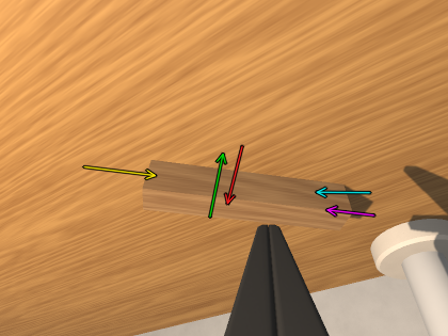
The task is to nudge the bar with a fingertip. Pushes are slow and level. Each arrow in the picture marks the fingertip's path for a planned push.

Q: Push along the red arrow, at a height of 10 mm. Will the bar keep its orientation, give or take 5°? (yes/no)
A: no
